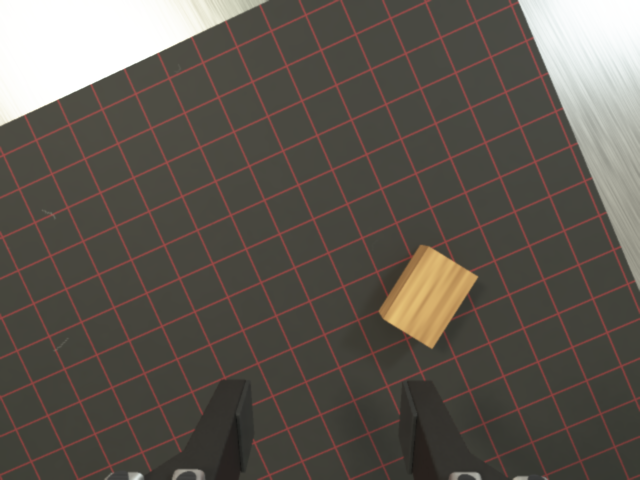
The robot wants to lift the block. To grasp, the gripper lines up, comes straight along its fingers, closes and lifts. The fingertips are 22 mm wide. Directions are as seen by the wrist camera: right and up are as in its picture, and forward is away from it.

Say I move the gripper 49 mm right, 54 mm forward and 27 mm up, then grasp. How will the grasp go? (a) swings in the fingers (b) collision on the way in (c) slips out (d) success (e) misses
d
